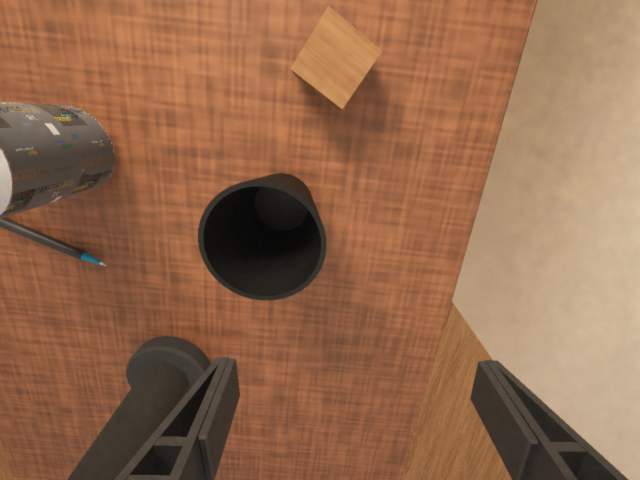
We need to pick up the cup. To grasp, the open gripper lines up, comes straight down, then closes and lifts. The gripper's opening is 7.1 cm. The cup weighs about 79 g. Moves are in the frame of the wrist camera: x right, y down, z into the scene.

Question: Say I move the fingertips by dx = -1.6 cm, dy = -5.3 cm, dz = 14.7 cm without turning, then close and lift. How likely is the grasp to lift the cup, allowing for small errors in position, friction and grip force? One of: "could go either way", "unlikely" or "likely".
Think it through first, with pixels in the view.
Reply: Open fingertips: (265, 224) and (359, 225)
Their height above the table: 6.4 cm
Way in: clear.
The fingers overlap it by 4.1 cm from their tips.
Width at the pads: 0.6 cm
Once gripped, the pads press on it about 5° from head-on.
Weight: about 79 g
Center of mass: (274, 219), 3.7 cm horizontally from the middle of where it's gripped
The pads can hold that.
Answer: likely

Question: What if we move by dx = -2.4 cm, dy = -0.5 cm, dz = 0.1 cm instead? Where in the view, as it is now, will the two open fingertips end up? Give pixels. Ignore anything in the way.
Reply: (163, 357) and (394, 360)

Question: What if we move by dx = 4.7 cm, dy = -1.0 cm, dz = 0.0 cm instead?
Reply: (394, 345) and (630, 347)
